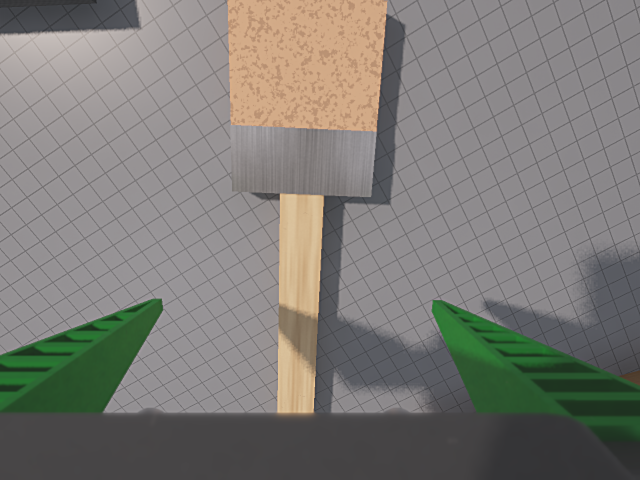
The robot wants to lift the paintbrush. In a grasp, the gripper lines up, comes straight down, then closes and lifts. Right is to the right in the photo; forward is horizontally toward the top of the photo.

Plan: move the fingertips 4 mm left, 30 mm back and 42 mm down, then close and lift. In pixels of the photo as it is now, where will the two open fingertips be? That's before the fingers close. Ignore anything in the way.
(196, 320) and (391, 321)

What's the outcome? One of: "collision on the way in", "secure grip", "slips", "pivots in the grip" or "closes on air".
secure grip

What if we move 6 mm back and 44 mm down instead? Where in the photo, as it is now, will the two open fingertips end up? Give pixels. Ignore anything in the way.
(202, 271) and (402, 272)

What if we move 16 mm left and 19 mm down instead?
(141, 282) and (378, 283)
